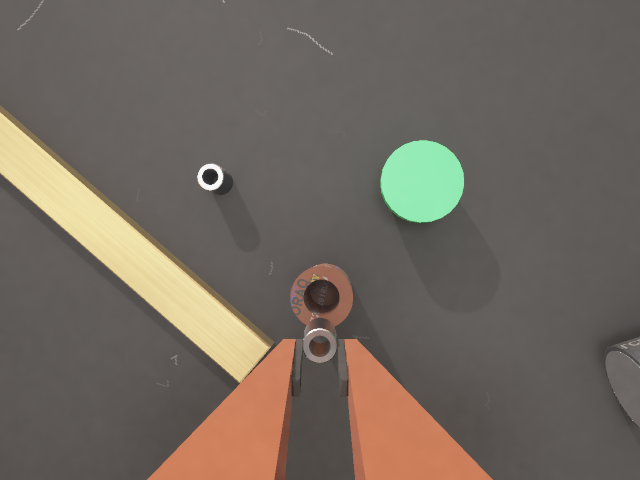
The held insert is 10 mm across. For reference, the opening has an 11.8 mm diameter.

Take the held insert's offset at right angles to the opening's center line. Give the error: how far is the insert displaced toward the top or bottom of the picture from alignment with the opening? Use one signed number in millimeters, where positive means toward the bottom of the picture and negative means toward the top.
+11 mm
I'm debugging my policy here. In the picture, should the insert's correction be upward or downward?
Upward
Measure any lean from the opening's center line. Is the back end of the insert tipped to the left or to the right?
right
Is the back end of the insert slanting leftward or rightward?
It slants rightward.
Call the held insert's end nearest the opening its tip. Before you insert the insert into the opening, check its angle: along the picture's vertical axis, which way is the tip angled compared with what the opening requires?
Up
